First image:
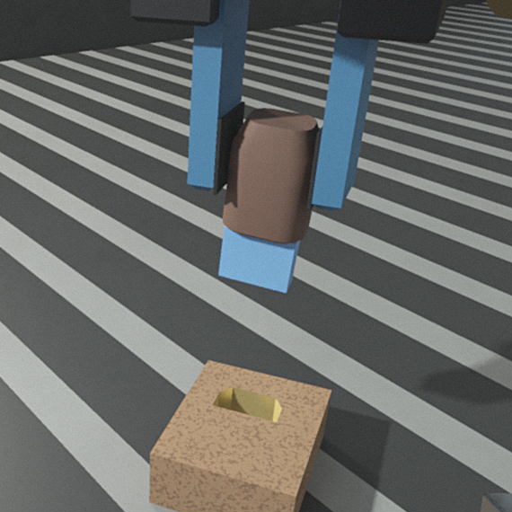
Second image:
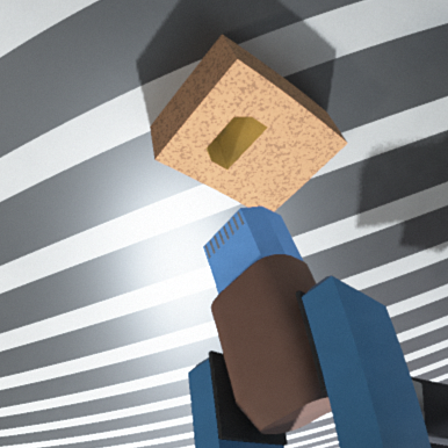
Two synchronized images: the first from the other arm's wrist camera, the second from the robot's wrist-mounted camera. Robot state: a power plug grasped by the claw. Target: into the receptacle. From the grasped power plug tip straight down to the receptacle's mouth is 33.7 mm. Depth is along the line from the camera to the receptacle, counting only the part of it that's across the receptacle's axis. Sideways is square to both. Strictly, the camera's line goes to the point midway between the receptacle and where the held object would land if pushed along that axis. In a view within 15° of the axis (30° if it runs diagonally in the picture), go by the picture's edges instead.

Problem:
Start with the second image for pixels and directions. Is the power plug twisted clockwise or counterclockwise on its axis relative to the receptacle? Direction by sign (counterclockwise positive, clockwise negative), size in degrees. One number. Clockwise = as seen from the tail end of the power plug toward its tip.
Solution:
0
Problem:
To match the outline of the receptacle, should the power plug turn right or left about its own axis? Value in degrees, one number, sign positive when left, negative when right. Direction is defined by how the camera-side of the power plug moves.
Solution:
0
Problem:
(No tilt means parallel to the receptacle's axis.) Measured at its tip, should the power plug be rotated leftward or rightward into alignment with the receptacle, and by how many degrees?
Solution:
Rightward, 6°
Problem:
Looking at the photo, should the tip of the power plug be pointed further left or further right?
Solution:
It should be pointed further right.
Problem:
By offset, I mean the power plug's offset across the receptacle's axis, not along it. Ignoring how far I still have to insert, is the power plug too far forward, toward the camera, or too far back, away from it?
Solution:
It's too far forward.
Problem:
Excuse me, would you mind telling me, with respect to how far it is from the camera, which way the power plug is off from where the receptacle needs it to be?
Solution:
Too near the camera
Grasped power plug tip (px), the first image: (257, 275)
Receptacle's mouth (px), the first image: (248, 402)
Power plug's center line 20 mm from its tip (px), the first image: (269, 200)
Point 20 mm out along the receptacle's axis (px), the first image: (256, 337)
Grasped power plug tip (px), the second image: (237, 234)
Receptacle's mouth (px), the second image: (233, 141)
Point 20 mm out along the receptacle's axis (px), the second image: (252, 192)
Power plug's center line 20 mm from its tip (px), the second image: (269, 317)
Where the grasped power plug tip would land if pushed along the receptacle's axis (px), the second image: (209, 137)
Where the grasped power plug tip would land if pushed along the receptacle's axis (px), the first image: (245, 387)
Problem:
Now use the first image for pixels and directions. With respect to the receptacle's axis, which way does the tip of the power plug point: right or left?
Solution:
Left
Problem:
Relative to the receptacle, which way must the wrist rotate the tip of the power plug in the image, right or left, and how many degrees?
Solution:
Right, 3 degrees
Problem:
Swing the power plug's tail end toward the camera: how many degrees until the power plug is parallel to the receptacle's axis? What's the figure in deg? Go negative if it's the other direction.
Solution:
-5
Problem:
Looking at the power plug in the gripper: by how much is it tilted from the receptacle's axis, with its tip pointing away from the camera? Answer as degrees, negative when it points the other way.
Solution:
+5
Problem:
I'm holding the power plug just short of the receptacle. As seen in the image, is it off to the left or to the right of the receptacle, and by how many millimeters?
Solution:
To the left, 1.3 mm
